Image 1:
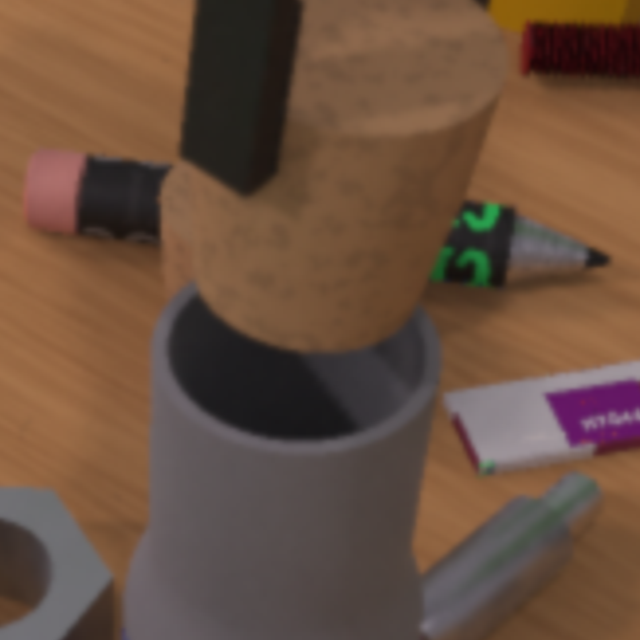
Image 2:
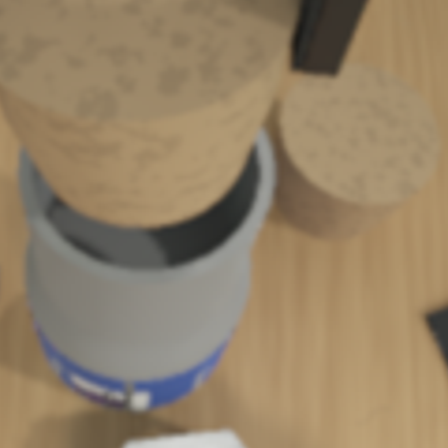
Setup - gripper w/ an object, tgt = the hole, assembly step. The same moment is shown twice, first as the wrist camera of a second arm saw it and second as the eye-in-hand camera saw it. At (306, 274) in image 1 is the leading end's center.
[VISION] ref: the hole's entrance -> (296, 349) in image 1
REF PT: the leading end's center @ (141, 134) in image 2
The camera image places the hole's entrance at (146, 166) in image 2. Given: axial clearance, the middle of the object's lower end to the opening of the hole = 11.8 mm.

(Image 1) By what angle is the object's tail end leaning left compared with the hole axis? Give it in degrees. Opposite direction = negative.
-4.9
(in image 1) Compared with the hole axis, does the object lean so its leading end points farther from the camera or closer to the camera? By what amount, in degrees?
1.3 degrees closer
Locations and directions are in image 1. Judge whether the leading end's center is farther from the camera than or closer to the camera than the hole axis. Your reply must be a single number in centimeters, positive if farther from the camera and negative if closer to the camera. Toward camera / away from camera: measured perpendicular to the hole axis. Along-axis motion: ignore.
+0.11
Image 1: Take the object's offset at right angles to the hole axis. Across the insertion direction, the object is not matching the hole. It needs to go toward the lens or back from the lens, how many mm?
Toward the lens, 1.1 mm.
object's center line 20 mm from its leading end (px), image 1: (332, 143)
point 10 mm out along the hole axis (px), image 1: (301, 290)
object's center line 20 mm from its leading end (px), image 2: (135, 56)
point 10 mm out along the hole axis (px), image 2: (149, 138)
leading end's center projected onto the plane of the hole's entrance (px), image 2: (138, 168)
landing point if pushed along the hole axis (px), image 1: (299, 344)
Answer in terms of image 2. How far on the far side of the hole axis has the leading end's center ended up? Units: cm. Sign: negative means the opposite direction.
-0.04
